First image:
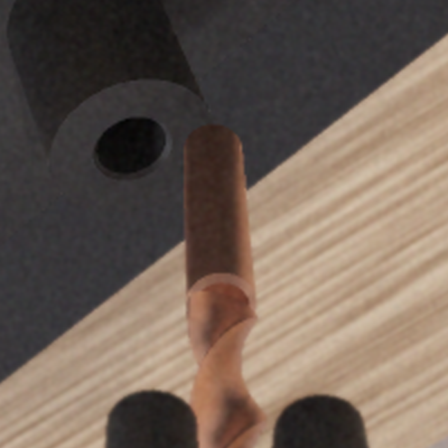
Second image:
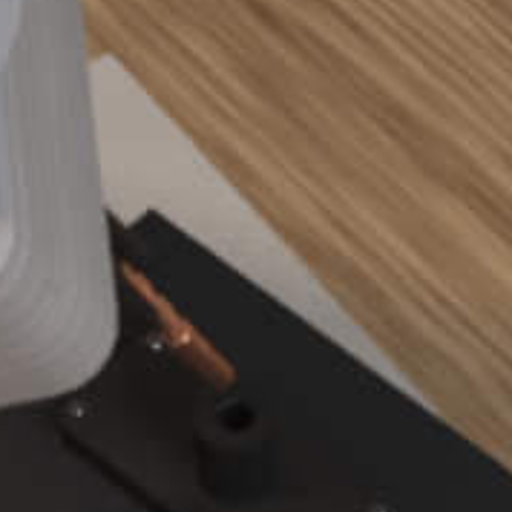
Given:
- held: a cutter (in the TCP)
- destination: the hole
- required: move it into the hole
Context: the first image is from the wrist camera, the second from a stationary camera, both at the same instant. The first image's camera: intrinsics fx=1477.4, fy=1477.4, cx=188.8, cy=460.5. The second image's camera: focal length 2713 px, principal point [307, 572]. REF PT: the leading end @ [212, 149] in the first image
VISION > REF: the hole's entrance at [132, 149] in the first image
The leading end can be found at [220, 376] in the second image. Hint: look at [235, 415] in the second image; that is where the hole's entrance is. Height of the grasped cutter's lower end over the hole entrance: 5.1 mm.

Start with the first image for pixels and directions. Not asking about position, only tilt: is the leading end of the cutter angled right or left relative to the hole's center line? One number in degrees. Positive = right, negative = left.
9
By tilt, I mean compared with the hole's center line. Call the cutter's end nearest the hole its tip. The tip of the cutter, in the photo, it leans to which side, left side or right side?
right
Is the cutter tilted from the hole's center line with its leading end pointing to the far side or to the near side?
far side
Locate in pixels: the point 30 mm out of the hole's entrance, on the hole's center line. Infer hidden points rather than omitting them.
[203, 330]
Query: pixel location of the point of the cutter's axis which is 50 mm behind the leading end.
[225, 378]
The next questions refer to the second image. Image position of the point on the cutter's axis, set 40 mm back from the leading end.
[171, 327]
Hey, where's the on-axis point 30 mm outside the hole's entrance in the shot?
[233, 342]
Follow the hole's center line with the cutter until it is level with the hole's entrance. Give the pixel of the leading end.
[221, 388]
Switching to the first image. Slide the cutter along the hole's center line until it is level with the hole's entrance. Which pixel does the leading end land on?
[200, 121]
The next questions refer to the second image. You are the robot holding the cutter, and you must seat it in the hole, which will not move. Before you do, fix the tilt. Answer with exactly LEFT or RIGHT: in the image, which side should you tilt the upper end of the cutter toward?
RIGHT
